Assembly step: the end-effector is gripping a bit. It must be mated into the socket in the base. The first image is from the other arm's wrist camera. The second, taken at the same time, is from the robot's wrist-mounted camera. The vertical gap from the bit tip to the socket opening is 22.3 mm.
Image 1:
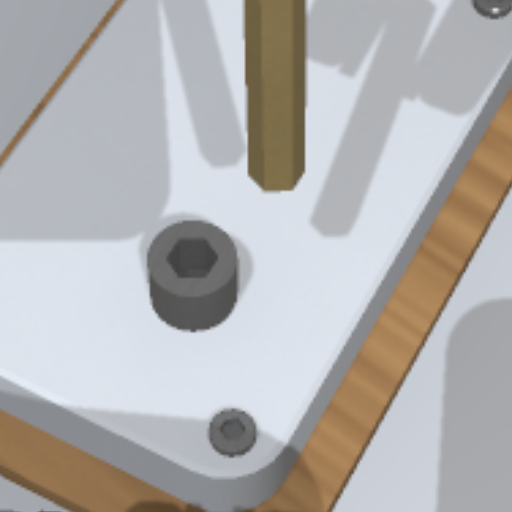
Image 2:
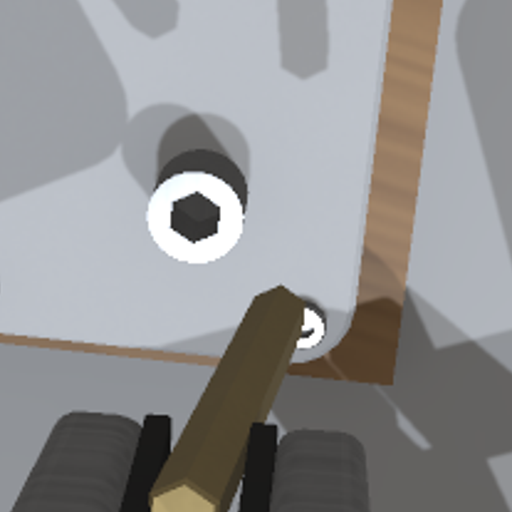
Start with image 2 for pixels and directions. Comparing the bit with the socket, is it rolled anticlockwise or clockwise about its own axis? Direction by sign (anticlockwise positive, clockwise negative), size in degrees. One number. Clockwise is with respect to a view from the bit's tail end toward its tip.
1.8

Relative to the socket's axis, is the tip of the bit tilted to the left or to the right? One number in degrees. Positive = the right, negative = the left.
5.7

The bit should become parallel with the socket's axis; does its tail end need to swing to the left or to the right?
right

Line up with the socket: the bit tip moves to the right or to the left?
left

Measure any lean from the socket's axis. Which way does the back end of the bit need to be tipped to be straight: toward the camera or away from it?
The back end needs to be tipped away from the camera.
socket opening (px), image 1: (192, 257)
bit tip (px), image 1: (276, 175)
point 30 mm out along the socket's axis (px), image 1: (185, 88)
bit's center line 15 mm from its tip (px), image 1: (275, 61)
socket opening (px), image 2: (195, 217)
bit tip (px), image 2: (279, 312)
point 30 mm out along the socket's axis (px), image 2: (163, 334)
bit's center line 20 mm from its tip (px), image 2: (248, 378)
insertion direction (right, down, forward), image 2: [0.01, -0.32, 0.95]
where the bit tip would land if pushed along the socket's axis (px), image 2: (290, 228)
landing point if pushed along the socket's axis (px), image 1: (272, 294)
